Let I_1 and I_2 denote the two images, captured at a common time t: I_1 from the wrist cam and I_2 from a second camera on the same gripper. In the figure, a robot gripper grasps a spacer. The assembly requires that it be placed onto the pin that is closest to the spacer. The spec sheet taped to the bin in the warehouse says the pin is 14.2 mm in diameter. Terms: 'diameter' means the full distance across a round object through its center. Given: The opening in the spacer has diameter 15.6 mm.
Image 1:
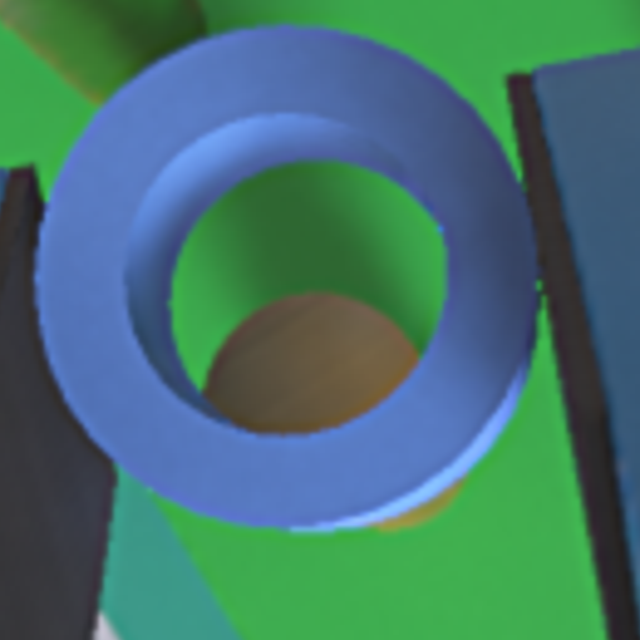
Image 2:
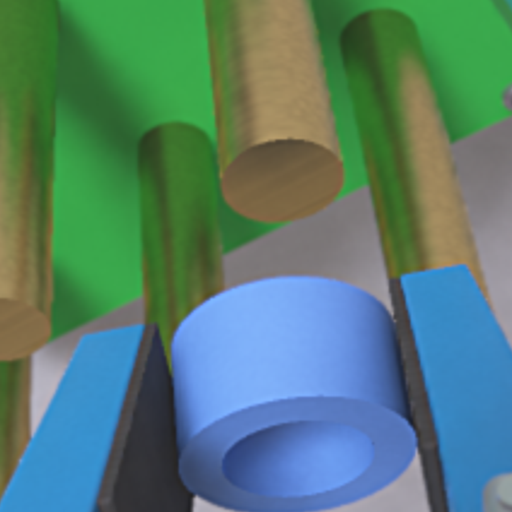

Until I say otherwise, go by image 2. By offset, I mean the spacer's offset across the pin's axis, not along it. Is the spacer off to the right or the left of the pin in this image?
The left
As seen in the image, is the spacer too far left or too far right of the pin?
Too far left
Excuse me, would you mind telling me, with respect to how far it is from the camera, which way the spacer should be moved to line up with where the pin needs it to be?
Nearer the camera
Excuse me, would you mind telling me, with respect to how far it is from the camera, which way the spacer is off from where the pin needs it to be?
Too far from the camera
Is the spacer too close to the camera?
No.
